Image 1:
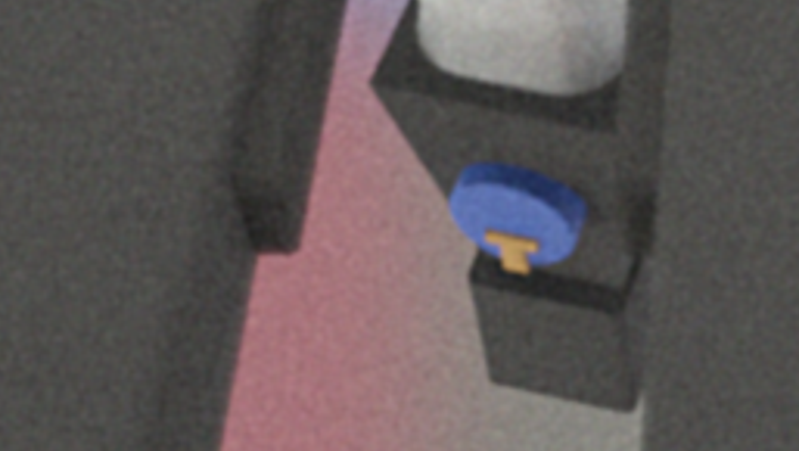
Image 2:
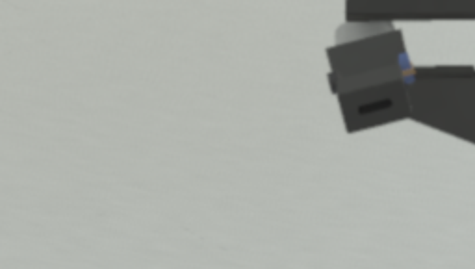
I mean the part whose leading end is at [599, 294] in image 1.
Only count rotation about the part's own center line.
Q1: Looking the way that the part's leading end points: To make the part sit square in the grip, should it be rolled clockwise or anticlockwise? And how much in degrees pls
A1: 14 degrees anticlockwise
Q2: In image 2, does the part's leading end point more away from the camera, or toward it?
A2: Toward
